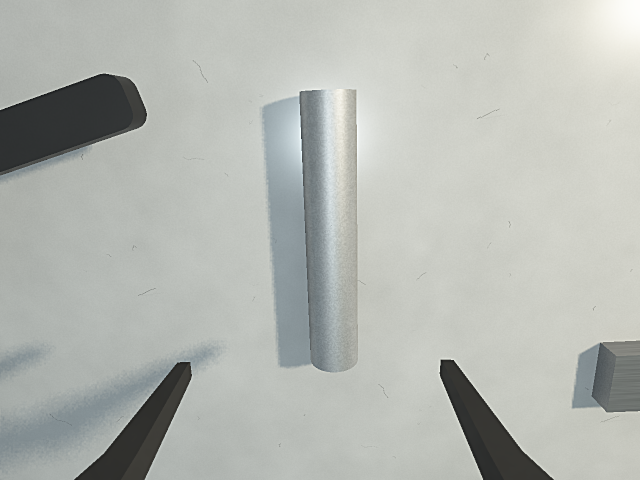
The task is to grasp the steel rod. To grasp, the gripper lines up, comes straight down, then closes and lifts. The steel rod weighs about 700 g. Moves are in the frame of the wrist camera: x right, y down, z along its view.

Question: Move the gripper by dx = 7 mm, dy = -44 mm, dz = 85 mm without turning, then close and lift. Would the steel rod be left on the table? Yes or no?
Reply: No

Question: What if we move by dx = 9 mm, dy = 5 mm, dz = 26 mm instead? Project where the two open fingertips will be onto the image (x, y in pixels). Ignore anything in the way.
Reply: (230, 362) and (443, 360)

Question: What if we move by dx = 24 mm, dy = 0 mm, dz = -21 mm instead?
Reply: (247, 389) and (537, 386)

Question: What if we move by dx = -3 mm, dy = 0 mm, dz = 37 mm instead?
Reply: (208, 343) and (408, 341)
